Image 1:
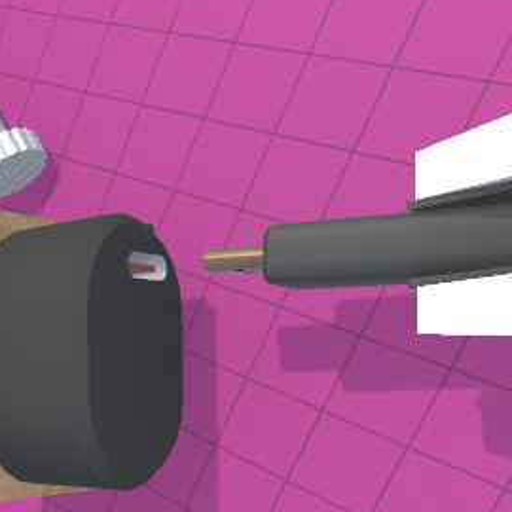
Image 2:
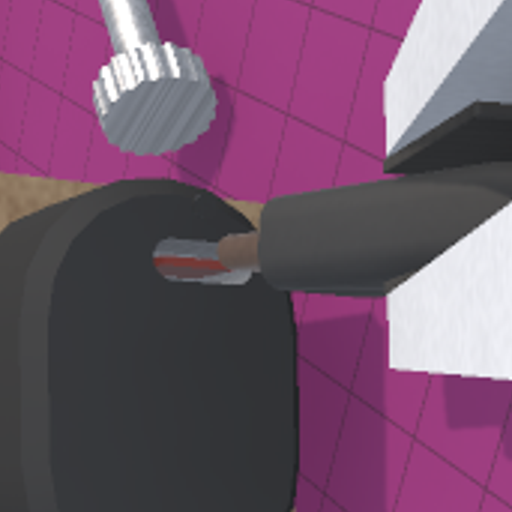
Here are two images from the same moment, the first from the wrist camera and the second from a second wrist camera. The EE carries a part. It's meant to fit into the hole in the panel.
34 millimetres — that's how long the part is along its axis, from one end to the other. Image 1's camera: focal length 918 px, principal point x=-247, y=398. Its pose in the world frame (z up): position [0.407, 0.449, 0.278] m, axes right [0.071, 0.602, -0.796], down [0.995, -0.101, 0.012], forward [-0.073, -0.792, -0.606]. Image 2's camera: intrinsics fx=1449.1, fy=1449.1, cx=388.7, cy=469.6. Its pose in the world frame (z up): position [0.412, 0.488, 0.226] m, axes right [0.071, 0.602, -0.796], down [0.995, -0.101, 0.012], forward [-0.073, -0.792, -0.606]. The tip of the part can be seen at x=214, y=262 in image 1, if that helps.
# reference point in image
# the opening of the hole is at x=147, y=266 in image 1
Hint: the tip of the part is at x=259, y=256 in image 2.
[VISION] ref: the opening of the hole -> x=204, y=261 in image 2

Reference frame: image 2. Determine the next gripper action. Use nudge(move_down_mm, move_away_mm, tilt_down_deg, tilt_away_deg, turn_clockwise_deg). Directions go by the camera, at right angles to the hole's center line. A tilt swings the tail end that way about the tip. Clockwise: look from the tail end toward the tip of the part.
nudge(-0.6, 0.3, -4, -5, 0)
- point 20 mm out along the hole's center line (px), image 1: x=320, y=244
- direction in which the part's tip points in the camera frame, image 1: [-0.69, -0.04, 0.72]
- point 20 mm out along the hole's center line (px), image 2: x=349, y=226
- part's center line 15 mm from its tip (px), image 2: x=397, y=240
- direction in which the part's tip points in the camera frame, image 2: [-0.69, -0.04, 0.72]
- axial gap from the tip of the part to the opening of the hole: 8.5 mm
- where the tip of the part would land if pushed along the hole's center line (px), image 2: x=202, y=269
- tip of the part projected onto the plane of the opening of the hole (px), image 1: x=147, y=271

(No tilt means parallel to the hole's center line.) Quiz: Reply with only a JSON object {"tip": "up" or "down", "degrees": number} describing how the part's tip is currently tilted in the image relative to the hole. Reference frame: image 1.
{"tip": "up", "degrees": 3.5}

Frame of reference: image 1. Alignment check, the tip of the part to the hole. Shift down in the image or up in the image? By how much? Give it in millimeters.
0.6 mm up
